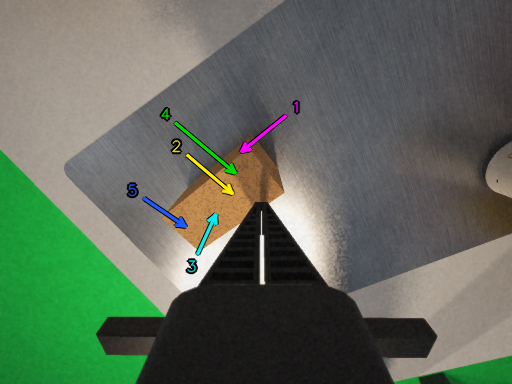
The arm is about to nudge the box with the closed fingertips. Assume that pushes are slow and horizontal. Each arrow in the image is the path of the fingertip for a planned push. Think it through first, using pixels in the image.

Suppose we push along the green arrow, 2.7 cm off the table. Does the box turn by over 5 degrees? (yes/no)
Center of mass: [227, 189]
Path: [175, 123] to [234, 172]
Looking along the push, its line passes 1.5 cm left of the center of mass.
Pushing on the left turns it clockwise.
Answer: yes
